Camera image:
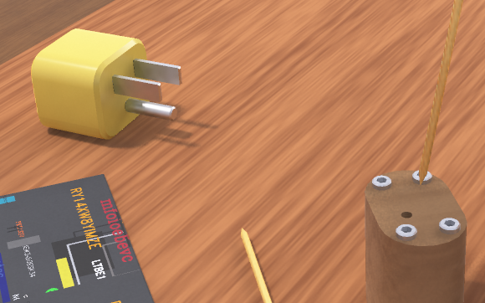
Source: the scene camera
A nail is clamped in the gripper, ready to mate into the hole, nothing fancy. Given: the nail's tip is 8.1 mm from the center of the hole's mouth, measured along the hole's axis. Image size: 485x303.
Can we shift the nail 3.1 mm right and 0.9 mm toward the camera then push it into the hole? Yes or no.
No. That move goes the wrong way. Swing the nail's back end 10° left and 11° toward the camera, pivoting on its tip. Move the nail 3.1 mm left and 0.9 mm toward the camera. Then guide it straight in.
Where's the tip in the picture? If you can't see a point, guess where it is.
(420, 184)
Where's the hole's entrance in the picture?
(406, 214)
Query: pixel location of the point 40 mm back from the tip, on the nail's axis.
(454, 19)
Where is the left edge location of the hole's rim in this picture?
(401, 214)
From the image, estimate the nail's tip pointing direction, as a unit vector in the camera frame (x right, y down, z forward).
[-0.15, 0.94, 0.31]
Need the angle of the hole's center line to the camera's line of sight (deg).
56°
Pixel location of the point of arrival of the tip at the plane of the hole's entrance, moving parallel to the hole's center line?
(419, 213)
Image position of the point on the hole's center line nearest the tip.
(407, 186)
